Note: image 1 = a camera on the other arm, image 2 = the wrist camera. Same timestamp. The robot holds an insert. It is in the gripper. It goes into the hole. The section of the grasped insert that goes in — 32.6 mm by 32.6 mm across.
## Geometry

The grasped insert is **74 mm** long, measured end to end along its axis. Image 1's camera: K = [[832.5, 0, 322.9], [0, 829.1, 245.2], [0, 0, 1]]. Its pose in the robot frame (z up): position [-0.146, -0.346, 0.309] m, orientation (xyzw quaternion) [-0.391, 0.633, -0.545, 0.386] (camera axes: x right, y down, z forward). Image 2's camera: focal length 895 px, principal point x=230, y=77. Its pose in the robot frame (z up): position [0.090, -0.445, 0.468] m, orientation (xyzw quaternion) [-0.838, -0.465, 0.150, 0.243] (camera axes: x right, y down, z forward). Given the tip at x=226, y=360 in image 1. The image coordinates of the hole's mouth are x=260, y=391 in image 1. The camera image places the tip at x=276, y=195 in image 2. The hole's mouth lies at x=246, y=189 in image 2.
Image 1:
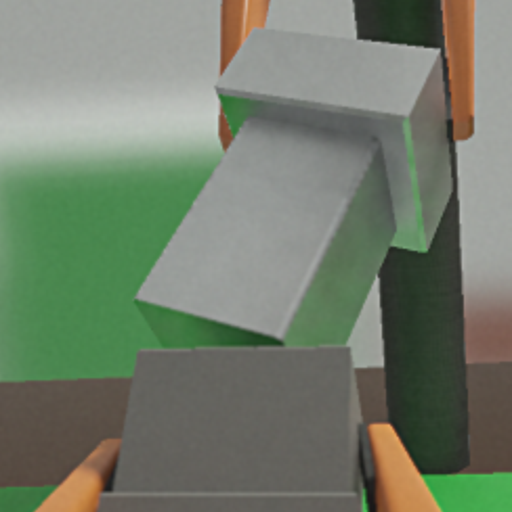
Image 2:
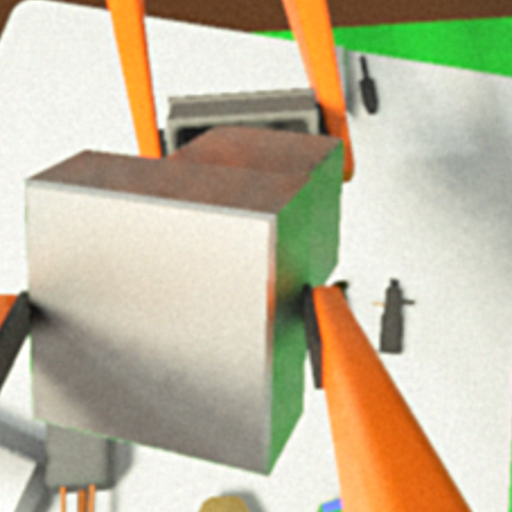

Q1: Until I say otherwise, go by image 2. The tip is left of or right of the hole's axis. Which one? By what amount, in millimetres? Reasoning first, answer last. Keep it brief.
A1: Tip at x=276, y=195, hole at x=246, y=189
Gap along the axis ≈ 6.8 mm
Pushed straight in, it lands at x=275, y=188
Its miss has a component of 29.1 px right
Scale that way ≈ 3.98 px/mm
Offset = 29.1 / 3.98 = 7.3 mm
Answer: 7.3 mm right

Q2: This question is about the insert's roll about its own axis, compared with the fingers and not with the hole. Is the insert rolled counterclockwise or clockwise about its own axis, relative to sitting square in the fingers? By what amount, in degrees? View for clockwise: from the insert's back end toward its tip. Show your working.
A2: Across its tip, its midline runs from x=214, y=187 to x=341, y=204
Square in the fingers, that would run from x=214, y=189 to x=341, y=201
So it's rolled about 3° clockwise
Answer: 3 degrees clockwise

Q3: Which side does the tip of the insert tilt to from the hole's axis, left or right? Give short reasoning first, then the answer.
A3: Tip at x=276, y=195
50 mm back along its center line: x=197, y=273
If it were straight, that would be at x=287, y=264
The difference has a component of 90.7 px left
At about 5.25 px/mm, that's 90.7 / 5.25 = 17.3 mm
Its back end leans asin(17.3 / 50) = 20° that way, so its tip points right
Answer: Right

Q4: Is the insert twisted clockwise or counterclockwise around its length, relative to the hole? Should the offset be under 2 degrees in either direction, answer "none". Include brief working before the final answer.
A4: Across its tip, its midline runs from x=214, y=187 to x=341, y=204
Matched to the hole, that would run from x=214, y=193 to x=341, y=198
So it's rolled about 5° clockwise
Answer: Clockwise

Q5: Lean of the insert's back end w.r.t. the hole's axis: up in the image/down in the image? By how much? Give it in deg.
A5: 3 degrees down
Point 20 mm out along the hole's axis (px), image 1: x=267, y=302
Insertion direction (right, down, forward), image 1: [-0.03, 0.83, -0.56]
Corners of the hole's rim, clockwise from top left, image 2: x=174, y=128, x=309, y=119, x=316, y=249, x=184, y=257
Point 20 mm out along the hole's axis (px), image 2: x=246, y=211
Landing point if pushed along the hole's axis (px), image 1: x=223, y=392
